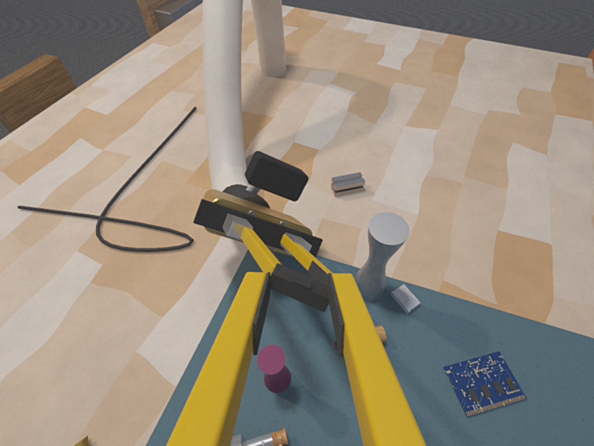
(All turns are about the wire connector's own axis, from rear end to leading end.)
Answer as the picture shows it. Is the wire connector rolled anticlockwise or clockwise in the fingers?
clockwise
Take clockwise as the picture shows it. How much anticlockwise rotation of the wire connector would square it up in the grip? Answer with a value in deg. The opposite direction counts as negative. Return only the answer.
+23.4
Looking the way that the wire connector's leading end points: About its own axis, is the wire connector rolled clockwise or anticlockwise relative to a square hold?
clockwise
